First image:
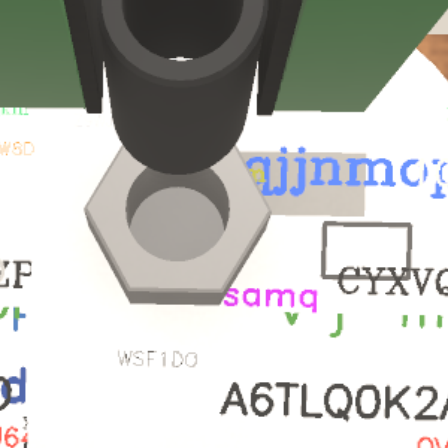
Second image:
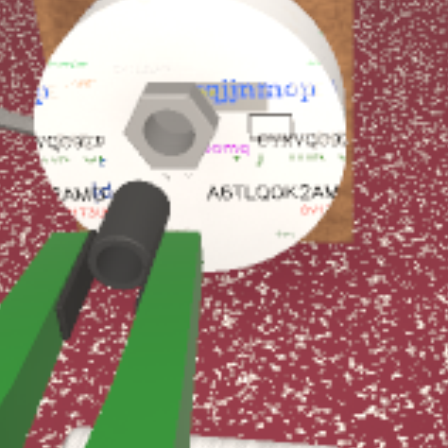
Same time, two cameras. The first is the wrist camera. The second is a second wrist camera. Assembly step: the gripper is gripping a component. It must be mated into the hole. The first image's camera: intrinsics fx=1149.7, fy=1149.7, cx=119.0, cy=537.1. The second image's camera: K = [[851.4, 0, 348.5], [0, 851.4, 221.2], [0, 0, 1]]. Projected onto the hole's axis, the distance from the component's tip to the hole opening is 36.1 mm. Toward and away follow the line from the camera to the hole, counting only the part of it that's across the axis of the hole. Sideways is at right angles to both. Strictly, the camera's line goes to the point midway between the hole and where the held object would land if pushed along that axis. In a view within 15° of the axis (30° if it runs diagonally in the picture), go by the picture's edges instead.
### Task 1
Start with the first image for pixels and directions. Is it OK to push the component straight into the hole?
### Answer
Yes. It's lined up and straight, so push it straight in.
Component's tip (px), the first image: (179, 106)
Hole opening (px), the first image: (177, 209)
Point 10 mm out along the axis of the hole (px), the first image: (178, 186)
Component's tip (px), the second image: (141, 206)
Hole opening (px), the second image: (169, 133)
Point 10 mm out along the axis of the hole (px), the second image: (162, 151)
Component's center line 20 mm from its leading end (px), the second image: (121, 258)
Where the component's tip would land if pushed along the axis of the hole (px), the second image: (168, 133)
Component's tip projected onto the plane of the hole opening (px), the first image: (176, 209)
